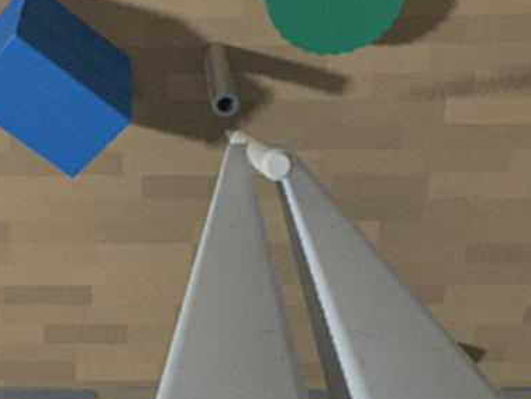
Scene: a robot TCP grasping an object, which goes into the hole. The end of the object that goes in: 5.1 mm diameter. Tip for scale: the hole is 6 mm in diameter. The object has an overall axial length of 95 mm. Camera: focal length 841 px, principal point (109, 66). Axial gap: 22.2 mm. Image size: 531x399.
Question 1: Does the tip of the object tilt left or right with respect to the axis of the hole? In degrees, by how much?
Left, 6°
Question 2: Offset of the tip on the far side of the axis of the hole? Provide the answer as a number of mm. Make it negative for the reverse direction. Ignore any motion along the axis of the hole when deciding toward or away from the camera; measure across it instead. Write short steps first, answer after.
Tip at (227, 131), hole at (225, 104)
Gap along the axis ≈ 22.2 mm
Pushed straight in, it lands at (220, 97)
Its miss has a component of 8.5 px toward the camera
Scale that way ≈ 2.51 px/mm
Offset = 8.5 / 2.51 = 3.4 mm
Final answer: -3.4
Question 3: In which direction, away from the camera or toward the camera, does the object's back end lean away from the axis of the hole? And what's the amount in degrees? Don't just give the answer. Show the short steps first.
Tip at (227, 131)
50 mm back along its center line: (248, 145)
If it were straight, that would be at (247, 231)
The difference has a component of 70.8 px toward the camera
At about 3.1 px/mm, that's 70.8 / 3.1 = 22.8 mm
Its back end leans asin(22.8 / 50) = 27° that way, so its tip points away from the camera
Final answer: Toward, 27°
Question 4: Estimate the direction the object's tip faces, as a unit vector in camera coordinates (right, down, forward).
[0.03, 0.00, 1.00]
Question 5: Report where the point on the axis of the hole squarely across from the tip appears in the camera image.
(232, 139)
